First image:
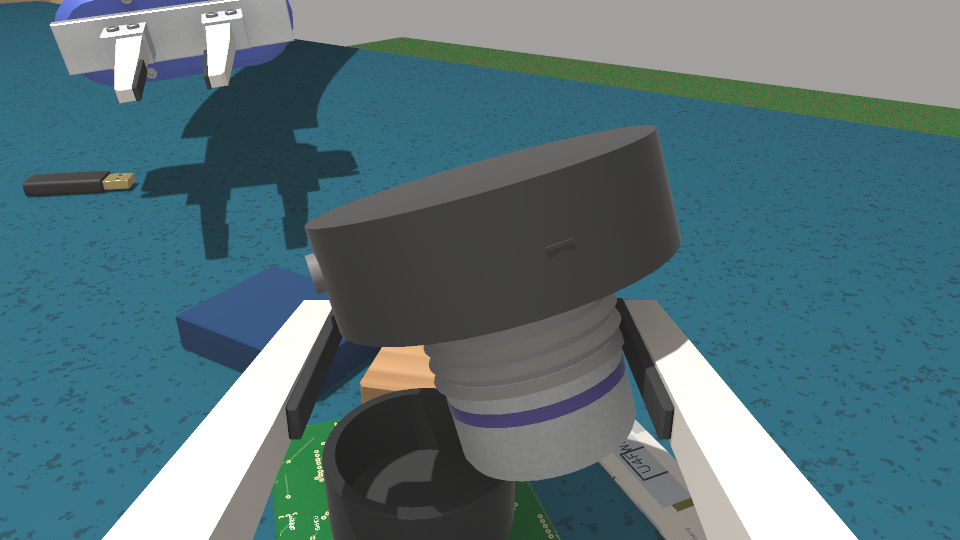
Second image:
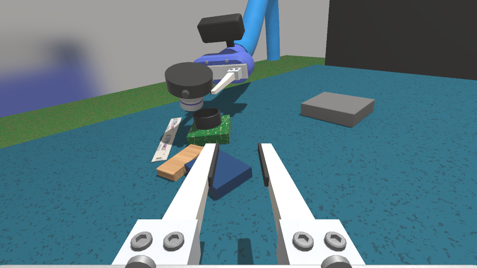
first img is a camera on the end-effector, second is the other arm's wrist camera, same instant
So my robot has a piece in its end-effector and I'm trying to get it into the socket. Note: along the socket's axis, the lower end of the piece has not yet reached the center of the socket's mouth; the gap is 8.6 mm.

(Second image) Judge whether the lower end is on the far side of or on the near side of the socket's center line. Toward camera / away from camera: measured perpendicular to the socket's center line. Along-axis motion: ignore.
far side
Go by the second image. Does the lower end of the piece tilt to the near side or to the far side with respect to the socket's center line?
far side
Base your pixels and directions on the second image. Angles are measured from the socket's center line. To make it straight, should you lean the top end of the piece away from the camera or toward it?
away
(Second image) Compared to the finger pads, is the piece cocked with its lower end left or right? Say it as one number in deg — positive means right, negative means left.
-16
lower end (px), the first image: (550, 433)
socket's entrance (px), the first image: (419, 444)
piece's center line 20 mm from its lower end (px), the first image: (521, 330)
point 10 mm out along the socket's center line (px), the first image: (417, 402)
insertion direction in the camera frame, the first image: [0.00, 0.89, 0.45]
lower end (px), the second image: (191, 104)
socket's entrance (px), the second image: (206, 112)
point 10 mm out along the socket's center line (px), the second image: (205, 105)
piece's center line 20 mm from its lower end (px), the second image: (190, 92)
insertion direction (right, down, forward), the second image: [0.10, 0.89, 0.45]
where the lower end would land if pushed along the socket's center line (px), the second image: (193, 110)
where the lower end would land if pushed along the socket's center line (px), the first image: (548, 470)
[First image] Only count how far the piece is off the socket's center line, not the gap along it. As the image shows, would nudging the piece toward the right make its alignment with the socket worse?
Yes
